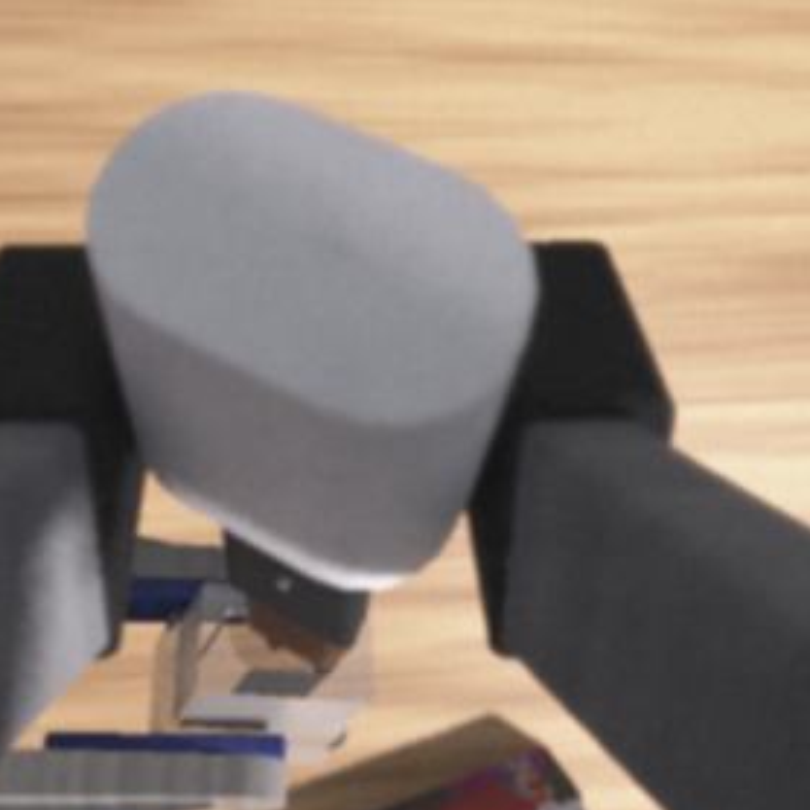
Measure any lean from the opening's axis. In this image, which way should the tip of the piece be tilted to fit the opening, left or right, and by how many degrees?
Left, 14 degrees
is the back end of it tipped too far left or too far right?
left
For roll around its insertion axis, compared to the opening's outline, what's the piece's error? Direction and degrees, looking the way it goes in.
Clockwise 28°
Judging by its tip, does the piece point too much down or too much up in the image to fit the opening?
up
